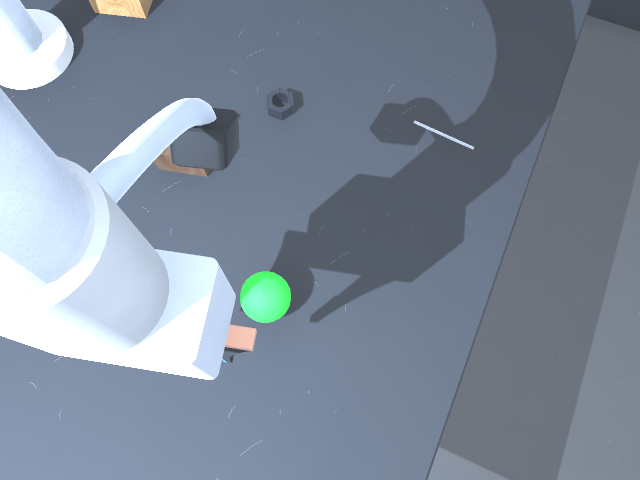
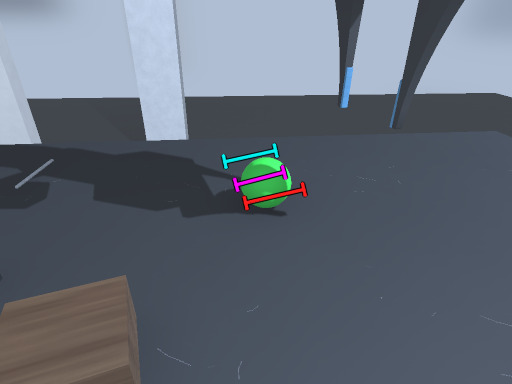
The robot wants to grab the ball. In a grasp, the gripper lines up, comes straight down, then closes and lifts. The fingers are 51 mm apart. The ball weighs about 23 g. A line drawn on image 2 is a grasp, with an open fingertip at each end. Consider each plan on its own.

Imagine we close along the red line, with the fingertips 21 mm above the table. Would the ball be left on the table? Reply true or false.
true

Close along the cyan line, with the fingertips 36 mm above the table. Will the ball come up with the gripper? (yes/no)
no
